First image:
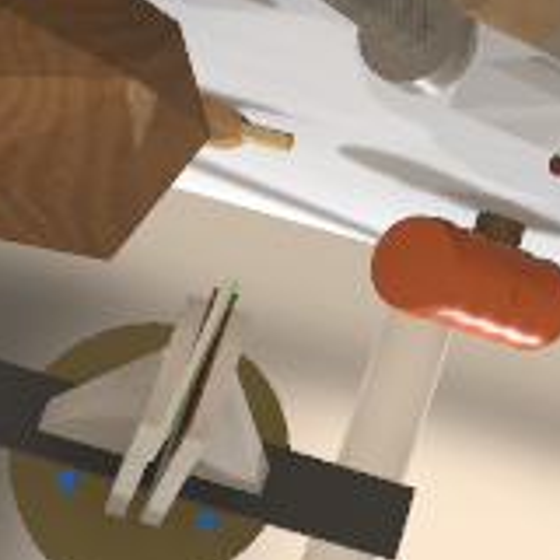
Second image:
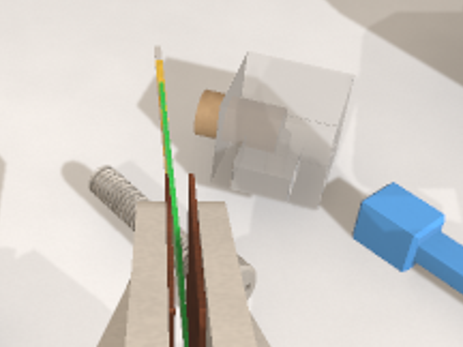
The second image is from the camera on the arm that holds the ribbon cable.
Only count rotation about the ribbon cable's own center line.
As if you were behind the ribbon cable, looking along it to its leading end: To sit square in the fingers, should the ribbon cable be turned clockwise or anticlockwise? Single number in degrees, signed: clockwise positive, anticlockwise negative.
4
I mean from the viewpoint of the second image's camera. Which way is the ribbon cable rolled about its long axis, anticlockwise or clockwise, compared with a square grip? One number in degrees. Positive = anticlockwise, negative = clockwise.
4
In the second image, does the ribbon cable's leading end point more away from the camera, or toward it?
away
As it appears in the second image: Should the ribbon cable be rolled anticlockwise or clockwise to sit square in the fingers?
clockwise
